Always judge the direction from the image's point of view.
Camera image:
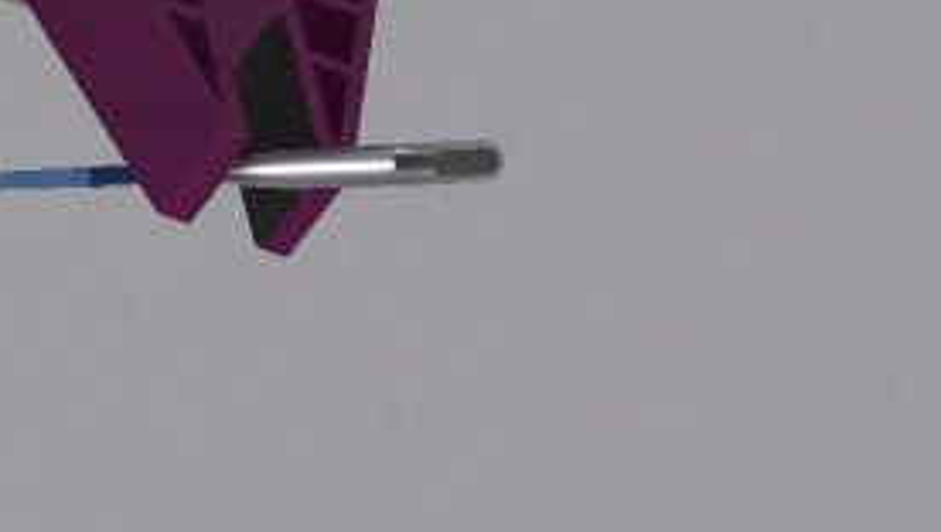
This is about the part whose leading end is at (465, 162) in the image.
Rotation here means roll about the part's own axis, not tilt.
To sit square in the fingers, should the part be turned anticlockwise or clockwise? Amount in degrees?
clockwise, 20.0 degrees
